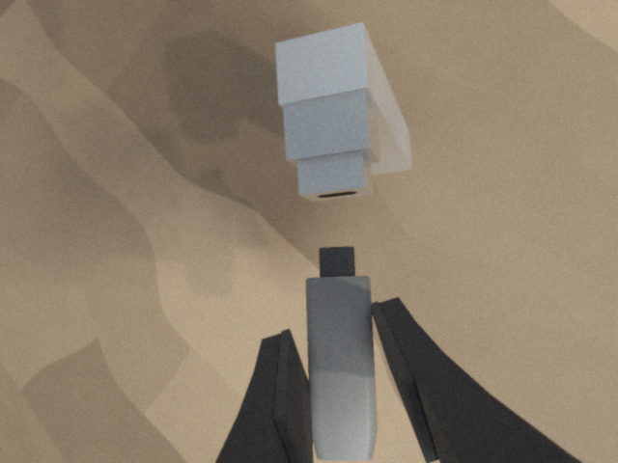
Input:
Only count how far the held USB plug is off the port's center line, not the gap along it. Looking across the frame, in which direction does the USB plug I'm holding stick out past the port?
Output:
To the left.
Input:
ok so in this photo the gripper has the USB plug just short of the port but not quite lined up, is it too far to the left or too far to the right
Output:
too far to the left
